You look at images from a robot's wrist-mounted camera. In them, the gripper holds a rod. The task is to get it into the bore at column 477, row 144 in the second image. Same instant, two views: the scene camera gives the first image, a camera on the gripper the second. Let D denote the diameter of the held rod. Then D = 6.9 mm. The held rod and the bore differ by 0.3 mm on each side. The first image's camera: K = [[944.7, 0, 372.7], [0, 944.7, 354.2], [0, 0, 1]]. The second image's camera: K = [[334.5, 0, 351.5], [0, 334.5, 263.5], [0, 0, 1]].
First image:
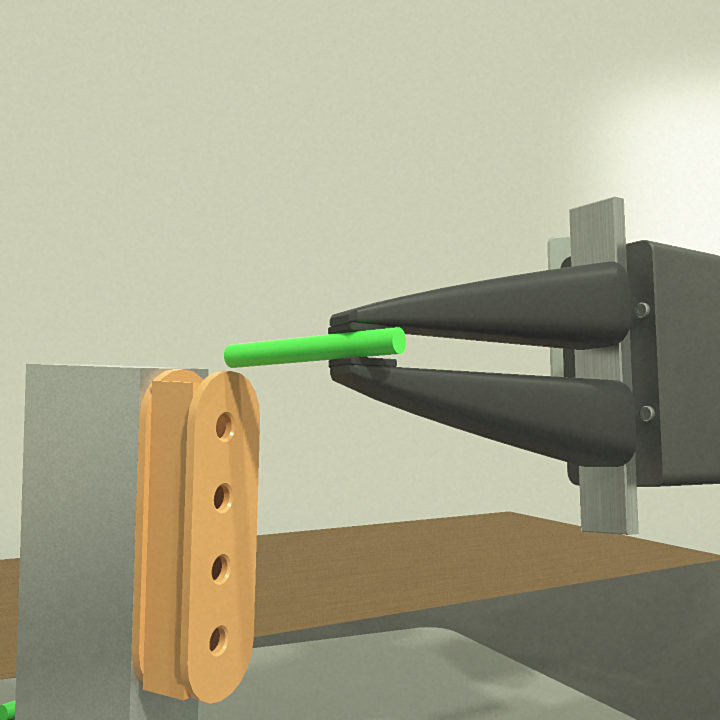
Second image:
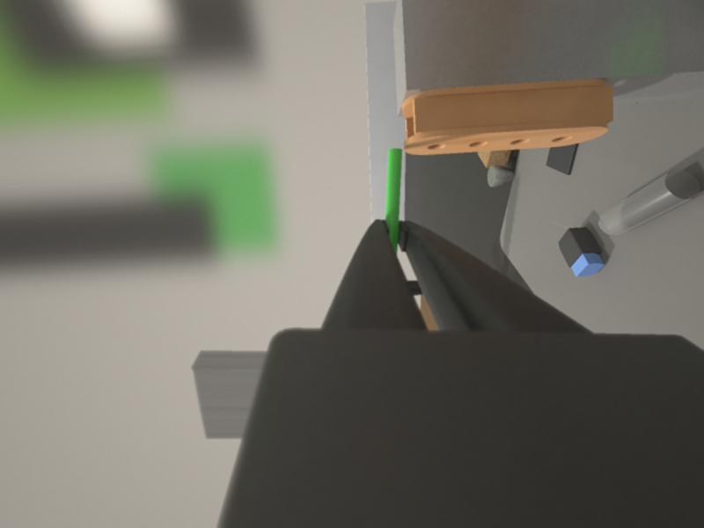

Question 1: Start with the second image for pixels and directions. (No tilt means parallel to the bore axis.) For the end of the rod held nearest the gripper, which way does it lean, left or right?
left
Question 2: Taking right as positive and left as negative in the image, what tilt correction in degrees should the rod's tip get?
-6°
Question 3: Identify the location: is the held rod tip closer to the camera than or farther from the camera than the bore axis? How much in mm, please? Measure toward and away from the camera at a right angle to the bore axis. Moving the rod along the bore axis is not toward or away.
11 mm closer
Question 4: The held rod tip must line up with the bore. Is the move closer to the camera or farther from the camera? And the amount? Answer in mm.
11 mm farther
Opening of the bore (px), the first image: [223, 498]
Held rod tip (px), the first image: [231, 356]
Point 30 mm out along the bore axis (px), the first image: [309, 508]
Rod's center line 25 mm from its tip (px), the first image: [299, 350]
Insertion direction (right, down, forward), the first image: [-0.87, -0.02, 0.50]
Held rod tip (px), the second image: [395, 149]
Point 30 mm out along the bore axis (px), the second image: [480, 204]
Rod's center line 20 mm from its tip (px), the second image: [393, 190]
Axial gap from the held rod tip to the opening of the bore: 1 mm
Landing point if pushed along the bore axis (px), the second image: [395, 148]
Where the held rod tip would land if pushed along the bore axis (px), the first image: [230, 356]
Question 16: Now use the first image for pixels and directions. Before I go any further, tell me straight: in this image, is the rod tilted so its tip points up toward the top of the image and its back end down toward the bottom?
No
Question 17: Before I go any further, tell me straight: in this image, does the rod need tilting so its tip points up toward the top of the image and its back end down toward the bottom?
Yes
